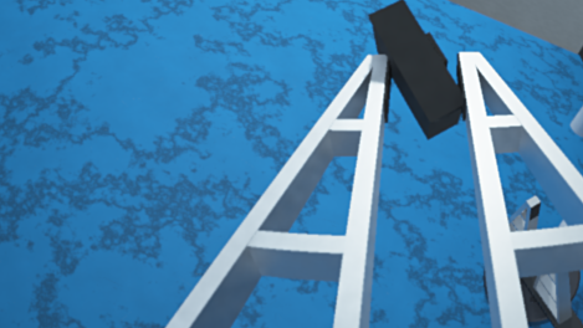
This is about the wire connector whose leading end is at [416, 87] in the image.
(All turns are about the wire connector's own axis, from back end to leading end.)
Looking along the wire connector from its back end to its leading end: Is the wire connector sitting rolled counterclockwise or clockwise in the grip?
counterclockwise
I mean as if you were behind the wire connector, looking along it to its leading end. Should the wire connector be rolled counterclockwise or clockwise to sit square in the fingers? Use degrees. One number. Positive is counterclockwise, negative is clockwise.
-28
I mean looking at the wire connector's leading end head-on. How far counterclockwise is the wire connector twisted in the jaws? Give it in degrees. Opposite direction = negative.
-28
